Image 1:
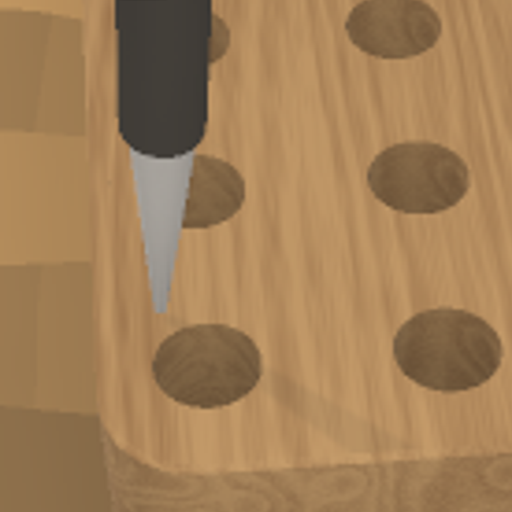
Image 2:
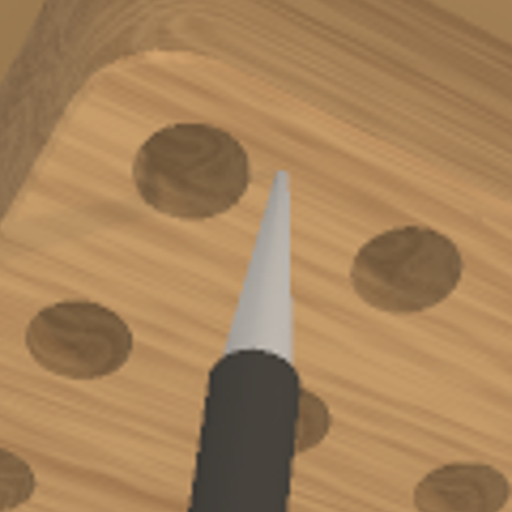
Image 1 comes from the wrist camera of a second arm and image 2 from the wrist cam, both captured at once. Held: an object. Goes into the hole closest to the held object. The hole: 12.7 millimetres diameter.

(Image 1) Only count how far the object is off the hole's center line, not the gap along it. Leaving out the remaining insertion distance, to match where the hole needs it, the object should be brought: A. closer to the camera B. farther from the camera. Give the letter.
A
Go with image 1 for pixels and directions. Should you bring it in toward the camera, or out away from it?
In toward the camera
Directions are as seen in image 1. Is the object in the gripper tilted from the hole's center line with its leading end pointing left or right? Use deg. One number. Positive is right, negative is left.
-4
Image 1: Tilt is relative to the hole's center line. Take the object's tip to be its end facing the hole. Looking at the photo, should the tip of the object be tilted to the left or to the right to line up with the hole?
To the right.
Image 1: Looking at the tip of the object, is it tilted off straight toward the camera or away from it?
Away
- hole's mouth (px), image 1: (207, 365)
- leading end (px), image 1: (160, 308)
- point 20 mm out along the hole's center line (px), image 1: (199, 243)
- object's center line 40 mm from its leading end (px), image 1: (163, 59)
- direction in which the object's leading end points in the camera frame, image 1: [-0.07, 0.44, 0.89]
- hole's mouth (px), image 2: (191, 172)
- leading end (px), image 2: (282, 175)
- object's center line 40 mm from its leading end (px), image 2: (245, 452)
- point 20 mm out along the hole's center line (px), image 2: (190, 299)
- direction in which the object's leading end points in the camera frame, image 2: [0.11, -0.82, 0.56]
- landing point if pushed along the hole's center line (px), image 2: (281, 170)
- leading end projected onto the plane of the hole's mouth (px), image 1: (160, 313)
